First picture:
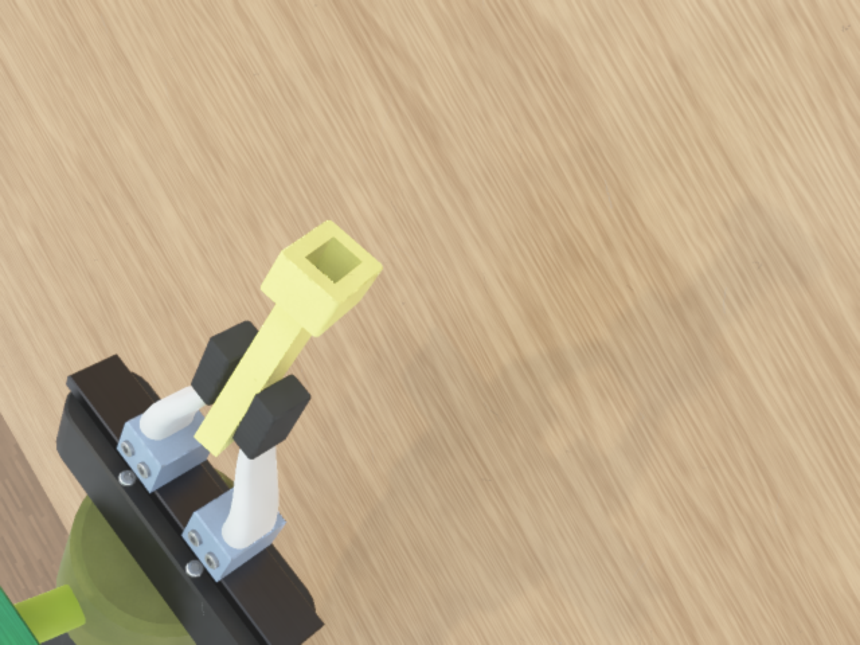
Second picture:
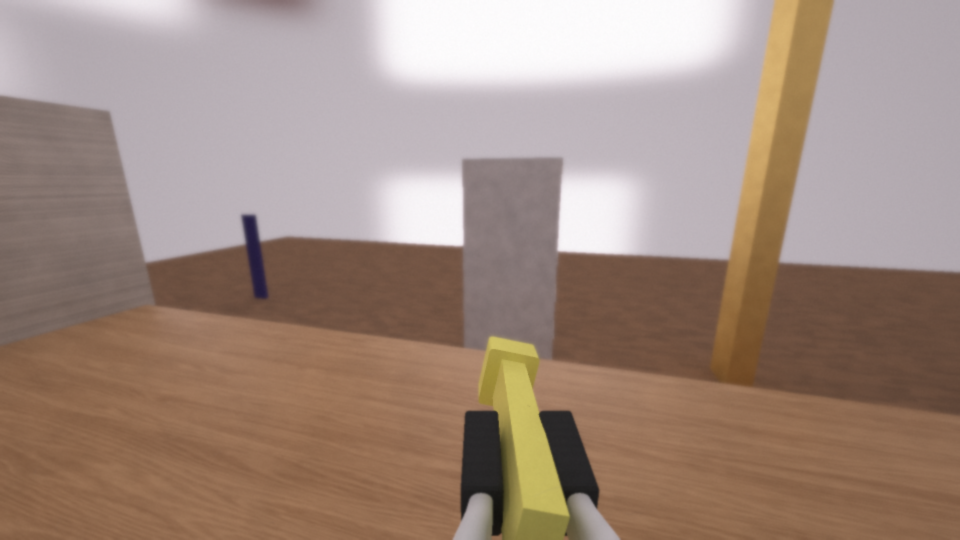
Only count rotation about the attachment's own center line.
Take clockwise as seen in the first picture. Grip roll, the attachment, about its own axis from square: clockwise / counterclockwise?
counterclockwise

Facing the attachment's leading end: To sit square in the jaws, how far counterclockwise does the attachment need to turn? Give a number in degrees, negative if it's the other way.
-12

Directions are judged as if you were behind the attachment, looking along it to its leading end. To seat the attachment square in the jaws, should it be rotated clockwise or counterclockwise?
counterclockwise

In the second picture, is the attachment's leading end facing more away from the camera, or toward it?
away
